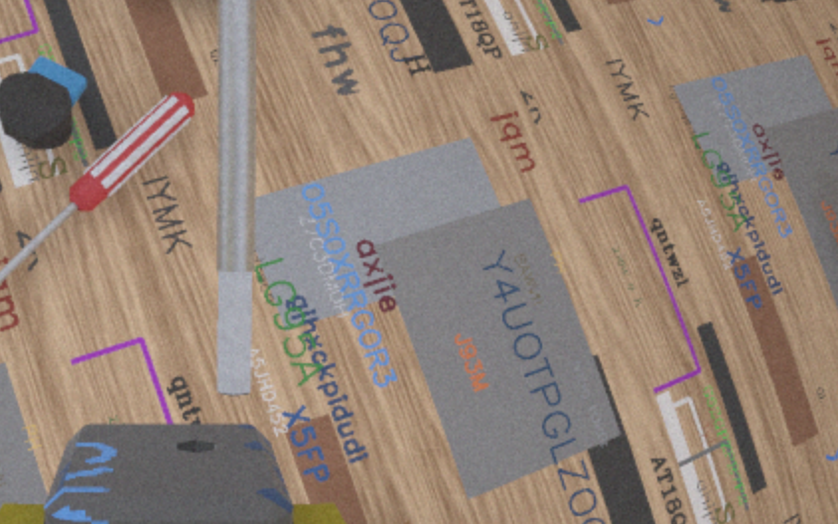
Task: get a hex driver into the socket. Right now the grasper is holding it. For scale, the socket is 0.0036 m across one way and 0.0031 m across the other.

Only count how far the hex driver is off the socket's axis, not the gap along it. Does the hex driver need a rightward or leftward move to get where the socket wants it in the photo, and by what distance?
Leftward, 3.0 mm
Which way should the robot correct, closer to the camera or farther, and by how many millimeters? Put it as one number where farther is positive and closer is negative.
-1.7 mm
